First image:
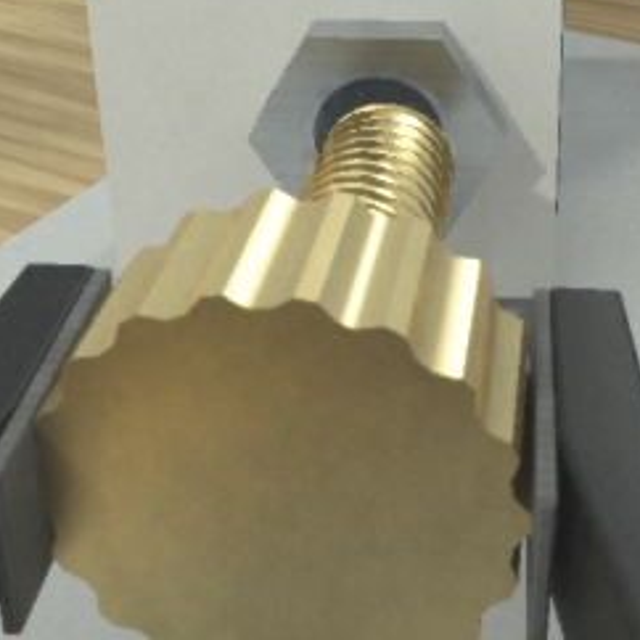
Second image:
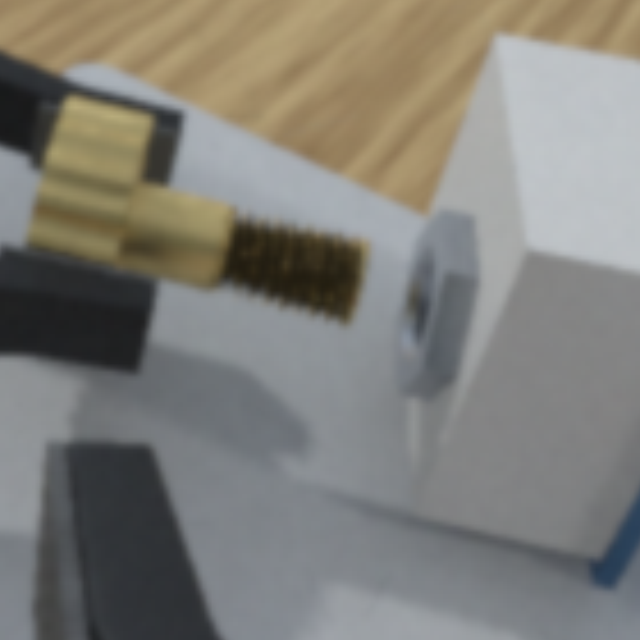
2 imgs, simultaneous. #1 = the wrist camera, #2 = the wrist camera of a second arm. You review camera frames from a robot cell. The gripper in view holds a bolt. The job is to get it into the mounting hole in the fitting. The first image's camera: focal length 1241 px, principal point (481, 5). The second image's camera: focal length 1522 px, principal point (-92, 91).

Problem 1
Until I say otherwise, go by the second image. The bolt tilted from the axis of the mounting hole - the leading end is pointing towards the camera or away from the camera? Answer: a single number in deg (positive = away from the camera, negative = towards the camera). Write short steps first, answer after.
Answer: If it were straight, the bolt would be seen about 81° from end-on
It's seen about 83° from end-on
Its tail end leans 83 - 81 = 2° away from the camera, so its leading end points towards the camera
So: -2
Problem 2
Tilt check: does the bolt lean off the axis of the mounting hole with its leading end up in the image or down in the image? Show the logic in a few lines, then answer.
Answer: Leading end at (358, 283)
50 mm back along its center line: (124, 223)
If it were straight, that would be at (122, 232)
The difference has a component of 9.0 px up in the image
At about 4.66 px/mm, that's 9.0 / 4.66 = 1.9 mm
Its tail end leans asin(1.9 / 50) = 2° that way, so its leading end points down in the image
So: Down
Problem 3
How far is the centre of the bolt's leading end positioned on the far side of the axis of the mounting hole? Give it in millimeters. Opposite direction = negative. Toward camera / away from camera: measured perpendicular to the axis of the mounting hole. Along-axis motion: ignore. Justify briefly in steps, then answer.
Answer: The second image: leading end at (358, 283), mounting hole at (418, 301)
The first image: leading end at (388, 161), mounting hole at (377, 142)
Let g be the gap along the axis, d the offset away from the second image's camera, and s the offset downward in the second image
s ≈ -1.1 mm
In the second image it looks 12.3 mm out along the axis: 0.98 g + 0.2 d = 12.3
In the first image it looks 2.3 mm across the axis (right is positive): -0.61 d + 0.79 s = 2.3
Solving: g = 13.6 mm, d = -5.2 mm
So: -5.2
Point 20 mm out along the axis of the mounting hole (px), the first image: (362, 208)
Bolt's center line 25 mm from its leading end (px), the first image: (357, 257)
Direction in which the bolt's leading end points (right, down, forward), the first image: [0.09, -0.36, 0.93]
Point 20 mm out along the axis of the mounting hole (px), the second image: (323, 281)
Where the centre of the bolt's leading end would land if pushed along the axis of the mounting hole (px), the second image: (424, 298)
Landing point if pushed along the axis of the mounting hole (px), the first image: (397, 119)
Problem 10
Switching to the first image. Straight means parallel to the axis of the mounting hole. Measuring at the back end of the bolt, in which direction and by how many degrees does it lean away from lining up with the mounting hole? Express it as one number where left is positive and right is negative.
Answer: +3°
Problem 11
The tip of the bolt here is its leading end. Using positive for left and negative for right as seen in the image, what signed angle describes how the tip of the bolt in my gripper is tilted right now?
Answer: -3°
